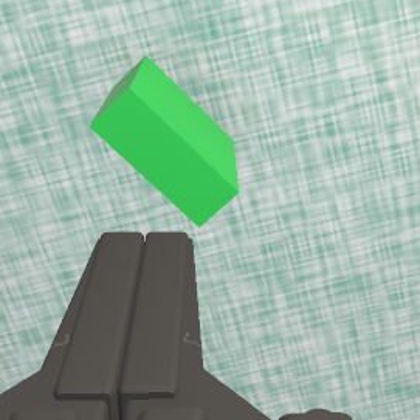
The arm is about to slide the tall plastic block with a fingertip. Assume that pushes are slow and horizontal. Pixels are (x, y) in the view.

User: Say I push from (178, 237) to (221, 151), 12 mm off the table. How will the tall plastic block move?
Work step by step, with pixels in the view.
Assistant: In the view, it goes mostly up.
The center of mass is at (170, 134). Projected to the push's height, it's at (173, 121).
The push's line passes right of the center of mass.
Pushing up, right of the center of mass, turns it counterclockwise.
Answer: It slides, and turns counterclockwise by about 35° (seen from above).
